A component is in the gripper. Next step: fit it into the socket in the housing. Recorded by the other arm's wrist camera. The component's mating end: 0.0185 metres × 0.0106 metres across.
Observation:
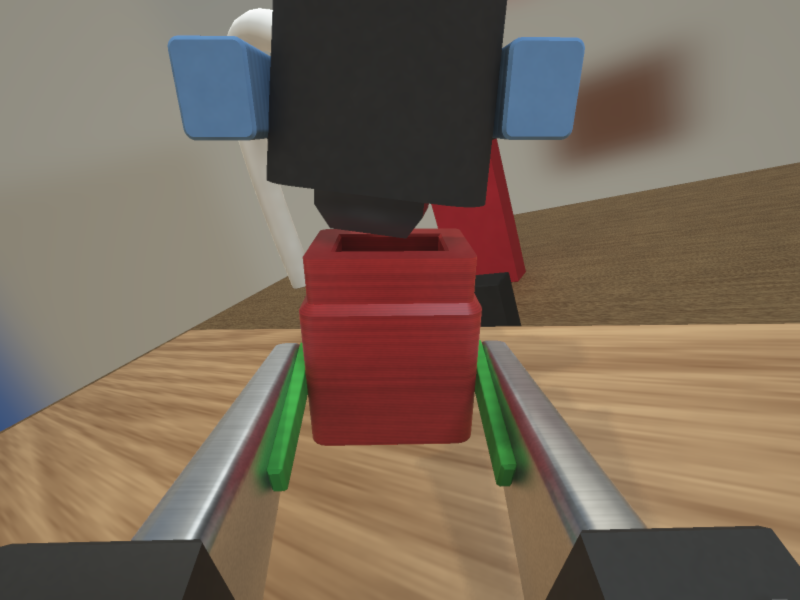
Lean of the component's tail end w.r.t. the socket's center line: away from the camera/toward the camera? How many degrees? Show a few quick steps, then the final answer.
If it were straight, the component would be seen about 77° from end-on
It's seen about 76° from end-on
Its tail end leans 77 - 76 = 1° toward the camera, so its leading end points away from the camera
Final answer: Toward, 1 degree
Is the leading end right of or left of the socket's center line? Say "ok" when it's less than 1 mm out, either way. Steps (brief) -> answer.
Leading end at (372, 228), socket at (390, 241)
Gap along the axis ≈ 2.4 mm
Pushed straight in, it lands at (373, 241)
Its miss has a component of 17.1 px left
Scale that way ≈ 5.44 px/mm
Offset = 17.1 / 5.44 = 3.1 mm
Final answer: Left
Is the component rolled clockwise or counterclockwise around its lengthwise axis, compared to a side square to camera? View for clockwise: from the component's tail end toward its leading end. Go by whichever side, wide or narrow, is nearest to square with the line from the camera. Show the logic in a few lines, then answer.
Across its leading end, its midline runs from (336, 223) to (409, 233)
Square to the camera, that would run from (335, 225) to (409, 231)
So it's rolled about 12° clockwise
Final answer: Clockwise
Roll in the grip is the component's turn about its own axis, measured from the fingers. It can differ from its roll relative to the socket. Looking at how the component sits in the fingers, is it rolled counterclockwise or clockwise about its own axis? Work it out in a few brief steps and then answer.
Across its leading end, its midline runs from (336, 223) to (409, 233)
Square in the fingers, that would run from (335, 225) to (409, 231)
So it's rolled about 10° clockwise
Final answer: Clockwise
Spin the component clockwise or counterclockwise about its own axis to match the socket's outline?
Counterclockwise
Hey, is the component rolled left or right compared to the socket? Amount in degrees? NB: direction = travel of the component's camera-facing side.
Left, 10 degrees
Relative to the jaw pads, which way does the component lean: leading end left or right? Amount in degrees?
Left, 6 degrees
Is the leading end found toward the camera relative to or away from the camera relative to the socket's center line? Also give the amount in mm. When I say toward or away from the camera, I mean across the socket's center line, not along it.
Away, 0.4 mm
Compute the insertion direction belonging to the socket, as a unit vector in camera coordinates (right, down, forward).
[0.00, 0.92, 0.40]
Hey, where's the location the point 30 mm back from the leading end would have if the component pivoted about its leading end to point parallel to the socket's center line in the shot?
(367, 34)
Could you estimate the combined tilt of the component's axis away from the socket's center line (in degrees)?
6 degrees
